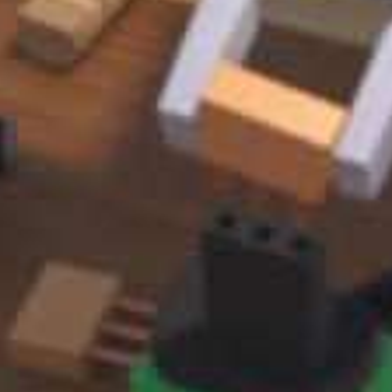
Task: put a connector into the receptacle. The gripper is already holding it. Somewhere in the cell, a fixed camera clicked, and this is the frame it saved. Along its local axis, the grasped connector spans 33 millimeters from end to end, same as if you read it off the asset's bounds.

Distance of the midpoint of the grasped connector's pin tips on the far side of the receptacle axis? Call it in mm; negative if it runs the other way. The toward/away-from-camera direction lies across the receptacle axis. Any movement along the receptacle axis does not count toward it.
-8.9
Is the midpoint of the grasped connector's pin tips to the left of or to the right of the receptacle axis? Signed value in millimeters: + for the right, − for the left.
-0.5
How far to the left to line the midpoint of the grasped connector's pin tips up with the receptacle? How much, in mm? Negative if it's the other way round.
-0.5
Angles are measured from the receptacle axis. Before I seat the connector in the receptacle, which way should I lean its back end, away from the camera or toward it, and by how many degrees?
Away from the camera, by 12 degrees.
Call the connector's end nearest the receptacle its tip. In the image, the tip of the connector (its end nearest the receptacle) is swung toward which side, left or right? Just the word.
left
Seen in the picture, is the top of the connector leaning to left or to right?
right
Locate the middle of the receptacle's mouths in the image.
(262, 232)
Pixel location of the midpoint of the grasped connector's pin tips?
(258, 204)
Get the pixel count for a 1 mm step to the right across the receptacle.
5.1
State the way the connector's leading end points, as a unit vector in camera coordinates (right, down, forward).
[-0.07, 0.56, 0.83]
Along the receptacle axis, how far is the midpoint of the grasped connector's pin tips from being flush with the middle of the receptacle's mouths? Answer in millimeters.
16.8 mm
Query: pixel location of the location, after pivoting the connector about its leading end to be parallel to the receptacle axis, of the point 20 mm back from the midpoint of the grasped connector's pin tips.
(255, 128)
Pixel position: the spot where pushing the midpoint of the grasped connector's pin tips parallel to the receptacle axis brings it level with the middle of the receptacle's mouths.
(261, 265)
